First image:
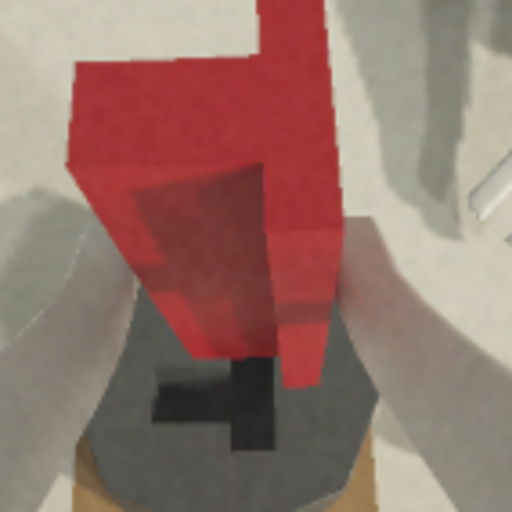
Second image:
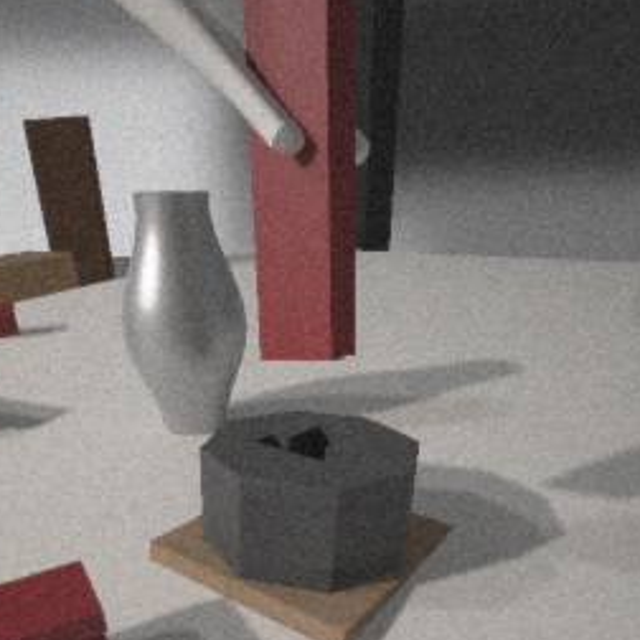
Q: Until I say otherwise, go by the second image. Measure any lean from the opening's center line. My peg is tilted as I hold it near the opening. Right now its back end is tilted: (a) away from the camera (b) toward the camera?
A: a
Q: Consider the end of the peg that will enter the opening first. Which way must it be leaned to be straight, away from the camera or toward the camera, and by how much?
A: Away from the camera, 9°
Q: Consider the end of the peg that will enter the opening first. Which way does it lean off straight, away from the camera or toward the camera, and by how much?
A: Toward the camera, 9°
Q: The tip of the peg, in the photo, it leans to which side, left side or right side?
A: right
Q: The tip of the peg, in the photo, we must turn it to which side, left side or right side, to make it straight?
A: left
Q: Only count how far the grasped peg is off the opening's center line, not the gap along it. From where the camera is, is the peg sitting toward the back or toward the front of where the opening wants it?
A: front
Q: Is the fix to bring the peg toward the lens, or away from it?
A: Away from the lens, 8.9 mm.
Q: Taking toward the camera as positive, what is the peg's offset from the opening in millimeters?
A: 8.9 mm
